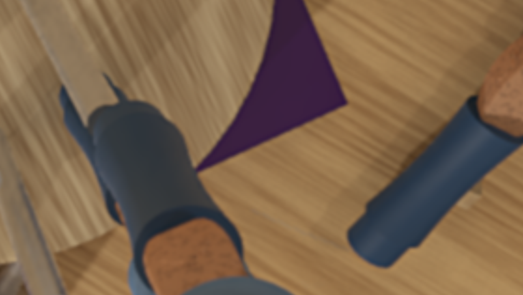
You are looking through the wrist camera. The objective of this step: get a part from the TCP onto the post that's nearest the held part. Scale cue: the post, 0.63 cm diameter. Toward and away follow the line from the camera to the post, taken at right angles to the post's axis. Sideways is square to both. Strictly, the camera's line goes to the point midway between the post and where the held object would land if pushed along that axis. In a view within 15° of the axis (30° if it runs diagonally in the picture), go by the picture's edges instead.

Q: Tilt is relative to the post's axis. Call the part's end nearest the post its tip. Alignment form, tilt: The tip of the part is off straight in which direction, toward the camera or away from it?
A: The tip is off straight by 9° away from the camera.
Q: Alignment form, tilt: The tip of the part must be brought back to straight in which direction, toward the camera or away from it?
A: The tip must be brought back 9° toward the camera.
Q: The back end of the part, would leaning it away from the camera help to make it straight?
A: Yes
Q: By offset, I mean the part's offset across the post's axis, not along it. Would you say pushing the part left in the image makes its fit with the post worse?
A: No
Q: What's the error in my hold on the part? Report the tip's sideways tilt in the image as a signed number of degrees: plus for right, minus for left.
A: 2°
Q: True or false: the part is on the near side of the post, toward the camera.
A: False
